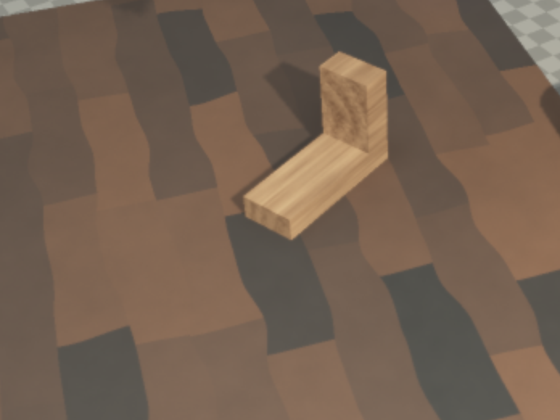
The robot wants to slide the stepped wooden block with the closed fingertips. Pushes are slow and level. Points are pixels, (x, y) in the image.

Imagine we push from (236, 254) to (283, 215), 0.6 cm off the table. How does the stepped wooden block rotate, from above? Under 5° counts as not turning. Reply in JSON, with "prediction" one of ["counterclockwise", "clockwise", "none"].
{"prediction": "none"}
